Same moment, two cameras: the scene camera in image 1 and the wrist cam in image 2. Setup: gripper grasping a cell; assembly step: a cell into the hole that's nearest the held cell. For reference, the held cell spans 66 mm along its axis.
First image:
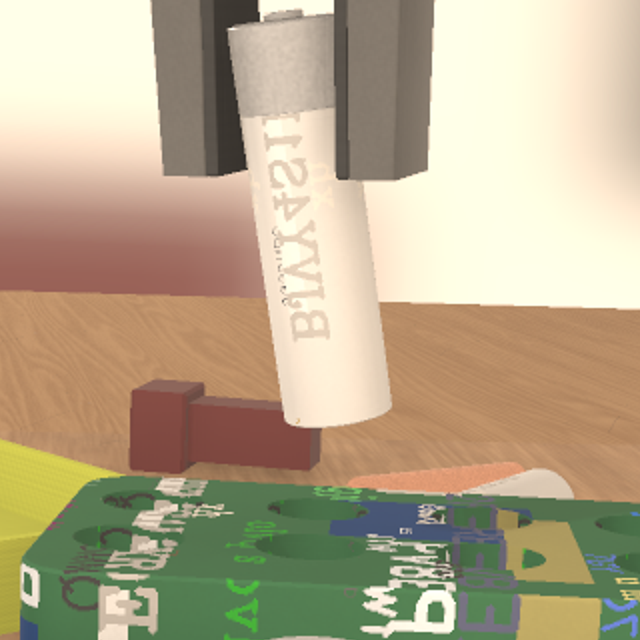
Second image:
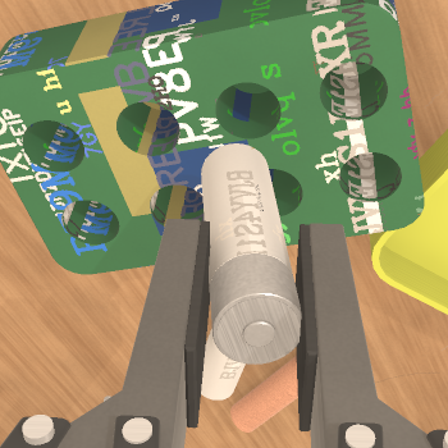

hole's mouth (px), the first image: (310, 546)
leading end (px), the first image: (338, 414)
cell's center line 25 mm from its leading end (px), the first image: (318, 268)
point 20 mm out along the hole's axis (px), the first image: (315, 429)
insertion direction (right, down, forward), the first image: [-0.06, 0.98, 0.20]
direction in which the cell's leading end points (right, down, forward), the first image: [0.12, 0.95, 0.29]
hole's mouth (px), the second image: (248, 111)
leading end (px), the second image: (235, 173)
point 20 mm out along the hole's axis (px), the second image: (243, 151)
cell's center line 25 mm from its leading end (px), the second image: (242, 222)
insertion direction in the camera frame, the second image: [0.06, -0.62, 0.78]
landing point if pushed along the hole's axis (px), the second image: (240, 128)
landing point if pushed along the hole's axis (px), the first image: (332, 540)

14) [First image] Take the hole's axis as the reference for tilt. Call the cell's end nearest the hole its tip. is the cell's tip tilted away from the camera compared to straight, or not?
yes

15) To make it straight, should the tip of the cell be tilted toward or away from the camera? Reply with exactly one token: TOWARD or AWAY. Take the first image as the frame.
TOWARD

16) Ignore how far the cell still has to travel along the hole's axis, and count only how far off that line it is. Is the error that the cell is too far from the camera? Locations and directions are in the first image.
Yes

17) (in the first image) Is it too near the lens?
No

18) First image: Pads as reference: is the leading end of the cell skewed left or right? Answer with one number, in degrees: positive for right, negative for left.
6

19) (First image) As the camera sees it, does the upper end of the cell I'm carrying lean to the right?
No

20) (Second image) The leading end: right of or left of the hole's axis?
left

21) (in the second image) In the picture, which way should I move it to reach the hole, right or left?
right
